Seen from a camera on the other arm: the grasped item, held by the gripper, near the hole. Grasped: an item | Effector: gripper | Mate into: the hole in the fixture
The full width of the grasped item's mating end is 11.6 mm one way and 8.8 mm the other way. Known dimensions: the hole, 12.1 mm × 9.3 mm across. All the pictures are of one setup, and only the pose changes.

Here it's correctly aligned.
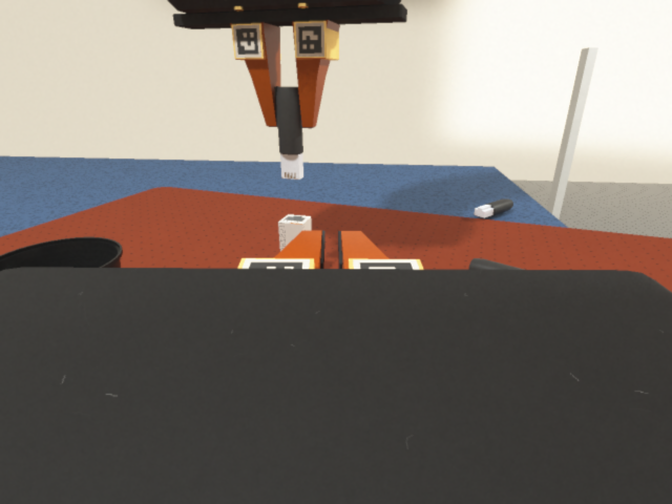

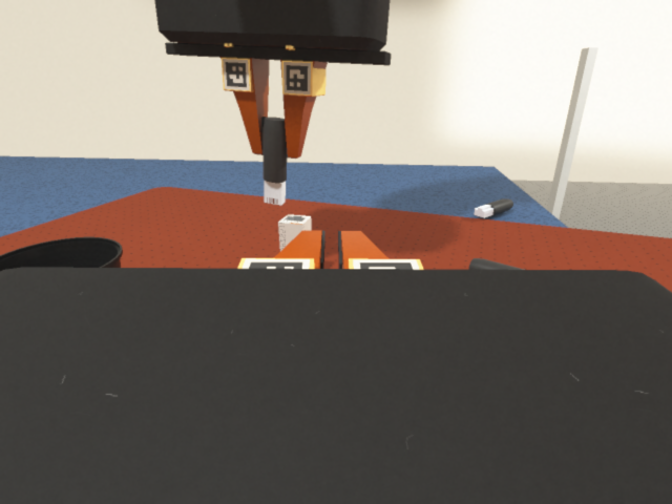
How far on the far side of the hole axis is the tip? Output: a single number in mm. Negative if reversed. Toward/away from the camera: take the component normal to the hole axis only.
5.8
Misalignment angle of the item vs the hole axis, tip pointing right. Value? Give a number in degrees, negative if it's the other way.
-4
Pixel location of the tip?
x=274, y=202
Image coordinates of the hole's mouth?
x=294, y=218

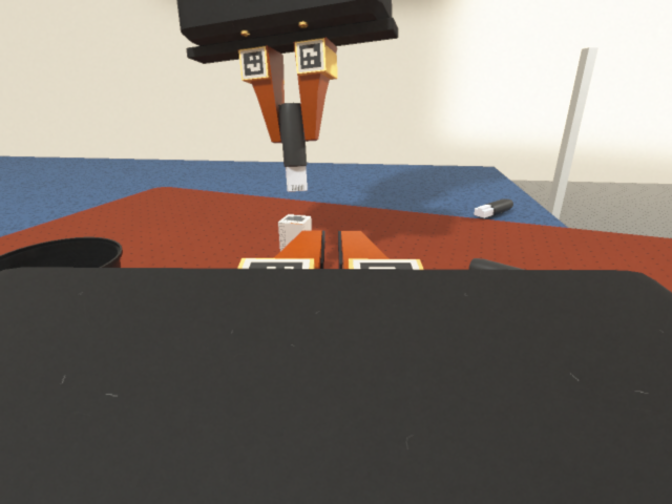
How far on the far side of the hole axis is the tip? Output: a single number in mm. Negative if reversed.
1.4
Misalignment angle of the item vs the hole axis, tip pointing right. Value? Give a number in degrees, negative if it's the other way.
1
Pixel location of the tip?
x=297, y=190
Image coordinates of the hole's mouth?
x=294, y=218

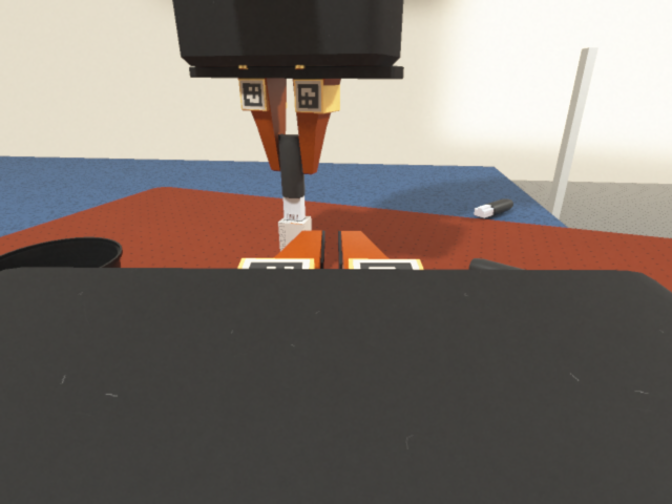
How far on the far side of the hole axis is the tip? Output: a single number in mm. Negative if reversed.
0.0
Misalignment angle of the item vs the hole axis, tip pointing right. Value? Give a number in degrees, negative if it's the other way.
0
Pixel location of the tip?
x=294, y=218
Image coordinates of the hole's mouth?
x=294, y=218

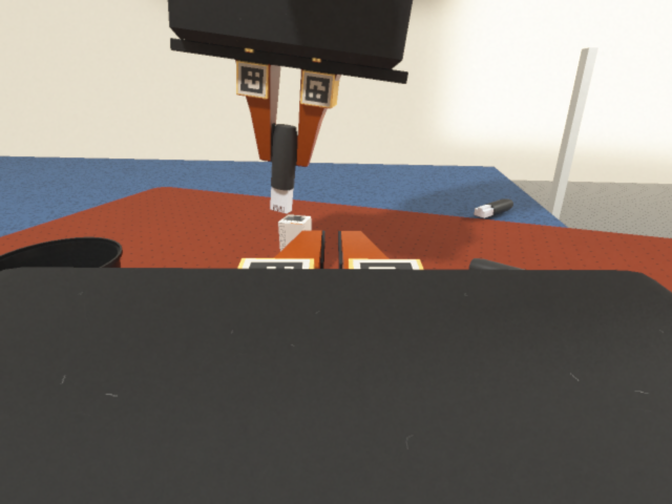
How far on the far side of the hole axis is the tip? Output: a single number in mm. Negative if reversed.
-0.8
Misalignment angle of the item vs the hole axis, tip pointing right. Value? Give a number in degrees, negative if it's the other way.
-7
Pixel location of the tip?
x=280, y=210
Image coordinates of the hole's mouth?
x=294, y=218

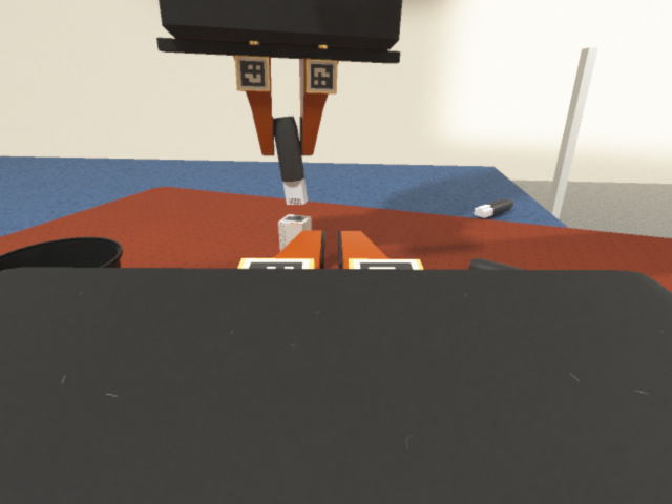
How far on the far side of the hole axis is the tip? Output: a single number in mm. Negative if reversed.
-1.4
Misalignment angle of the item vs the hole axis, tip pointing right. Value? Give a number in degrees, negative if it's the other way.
6
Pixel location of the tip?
x=297, y=203
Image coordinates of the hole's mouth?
x=294, y=218

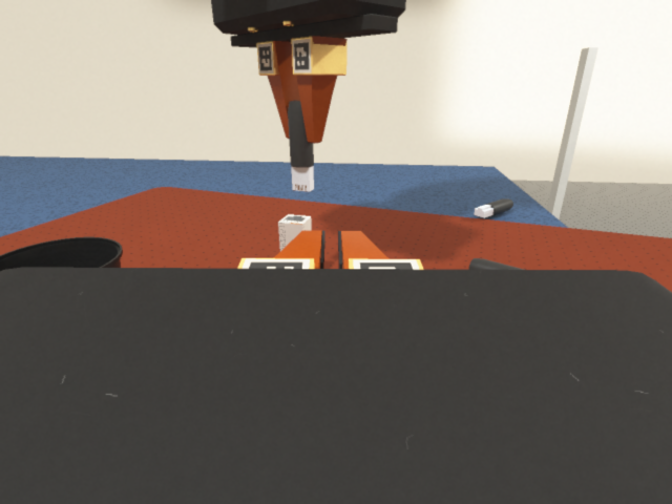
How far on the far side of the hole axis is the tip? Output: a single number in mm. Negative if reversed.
0.1
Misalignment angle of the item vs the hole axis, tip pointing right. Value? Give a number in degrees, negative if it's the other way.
0
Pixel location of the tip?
x=303, y=189
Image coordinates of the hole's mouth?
x=294, y=218

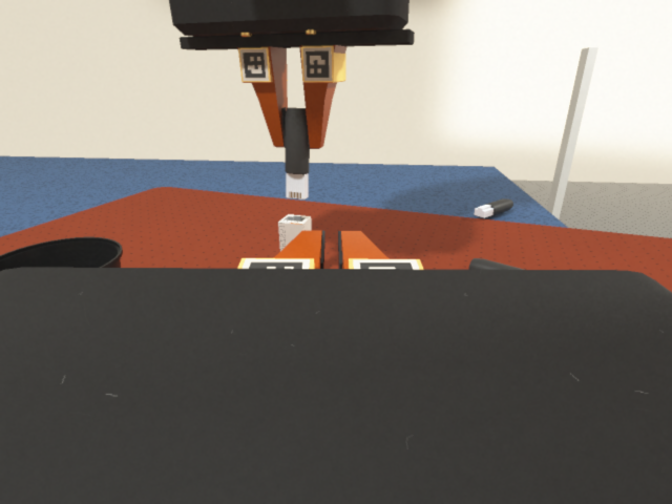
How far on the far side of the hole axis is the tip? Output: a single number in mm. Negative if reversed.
-6.3
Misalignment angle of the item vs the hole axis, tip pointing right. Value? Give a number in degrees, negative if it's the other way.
-3
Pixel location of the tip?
x=297, y=197
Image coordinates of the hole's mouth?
x=294, y=218
